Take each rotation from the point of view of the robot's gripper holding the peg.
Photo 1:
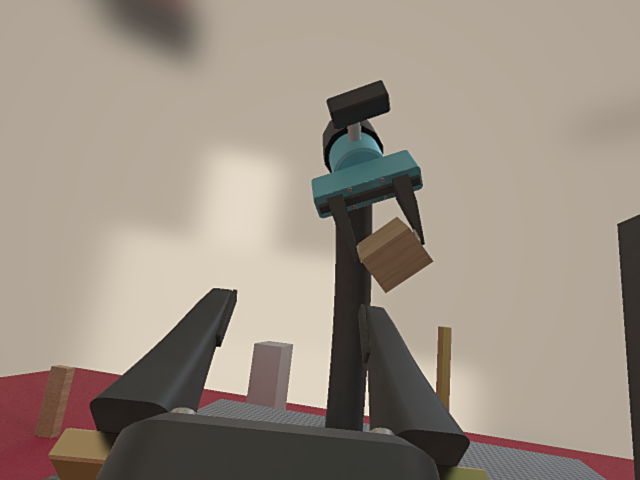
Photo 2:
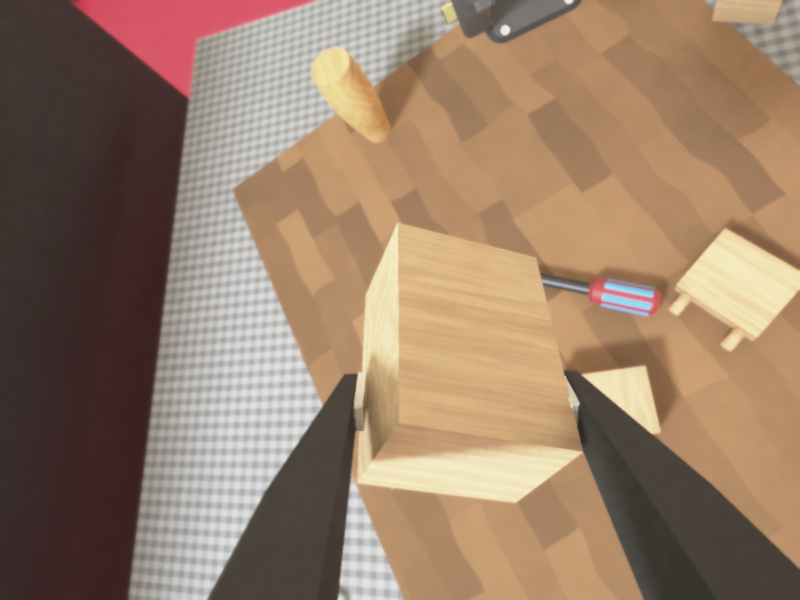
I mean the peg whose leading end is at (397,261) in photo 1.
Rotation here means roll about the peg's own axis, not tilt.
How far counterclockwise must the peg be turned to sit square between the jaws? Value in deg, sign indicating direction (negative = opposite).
20
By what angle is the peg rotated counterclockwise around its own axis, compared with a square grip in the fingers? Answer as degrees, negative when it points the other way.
-20
